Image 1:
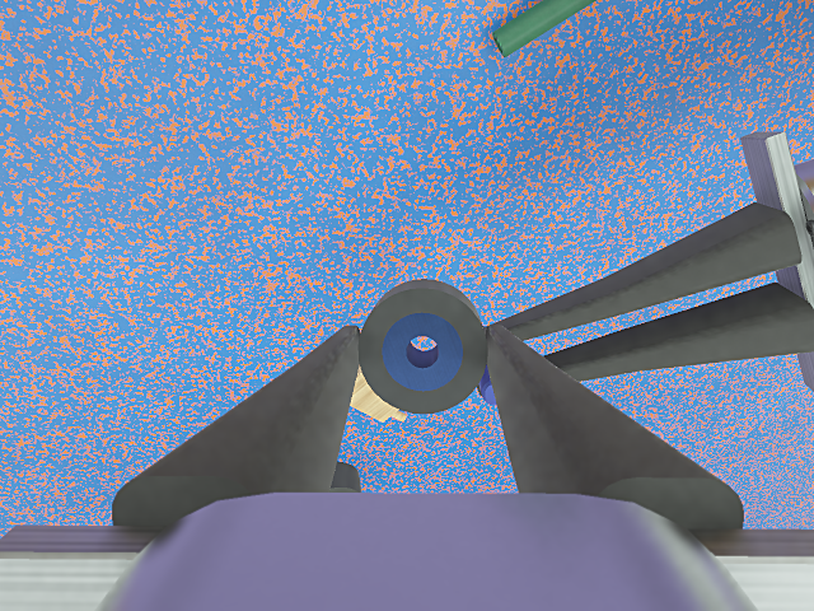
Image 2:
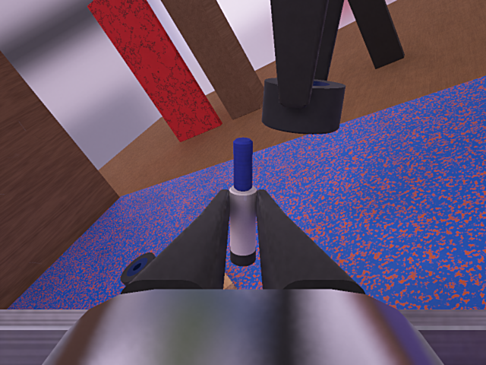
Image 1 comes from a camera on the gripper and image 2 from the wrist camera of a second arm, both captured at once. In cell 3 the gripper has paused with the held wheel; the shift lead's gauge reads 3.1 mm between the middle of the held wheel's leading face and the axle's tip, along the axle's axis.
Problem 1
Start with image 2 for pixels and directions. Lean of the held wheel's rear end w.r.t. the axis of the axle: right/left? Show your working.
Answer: Leading end at x=299, y=124
10 mm back along its center line: x=302, y=104
If it were straight, that would be at x=301, y=104
The difference has a component of 1.1 px right
At about 2.12 px/mm, that's 1.1 / 2.12 = 0.5 mm
Its rear end leans asin(0.5 / 10) = 3° that way, so its leading end points left
Answer: right
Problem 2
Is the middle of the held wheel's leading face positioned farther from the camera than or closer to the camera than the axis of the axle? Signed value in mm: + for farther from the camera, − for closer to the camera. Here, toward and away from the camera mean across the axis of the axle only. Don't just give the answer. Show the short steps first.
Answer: Image 2: leading end at x=299, y=124, axle at x=242, y=139
Image 1: leading end at x=424, y=336, axle at x=495, y=393
Let g be the gap along the axis, d the offset away from image 2's camera, and s the offset to the right in image 2
s ≈ 26.3 mm
In image 2 it looks 7.1 mm out along the axis: 0.96 g + 0.28 d - 0.02 s = 7.1
In image 1 it looks -15.9 mm across the axis (right is positive): -1.0 d + 0.04 s = -15.9
Solving: g = 3.0 mm, d = 17.0 mm
Answer: 17.0
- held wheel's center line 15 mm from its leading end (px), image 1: x=423, y=348
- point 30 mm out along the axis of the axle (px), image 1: x=507, y=432
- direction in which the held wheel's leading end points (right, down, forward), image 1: [0.06, -0.18, 0.98]
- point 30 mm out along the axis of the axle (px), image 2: x=242, y=70
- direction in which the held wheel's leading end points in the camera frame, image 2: [-0.05, 0.93, 0.38]
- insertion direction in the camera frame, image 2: [0.00, 0.92, 0.39]
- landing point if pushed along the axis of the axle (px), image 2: x=299, y=131
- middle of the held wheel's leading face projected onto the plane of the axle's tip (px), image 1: x=424, y=333
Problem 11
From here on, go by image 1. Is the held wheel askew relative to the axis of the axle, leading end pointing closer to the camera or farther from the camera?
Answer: farther
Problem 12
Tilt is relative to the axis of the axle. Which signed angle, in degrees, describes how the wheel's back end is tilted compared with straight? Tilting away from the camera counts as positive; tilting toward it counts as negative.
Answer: -3°
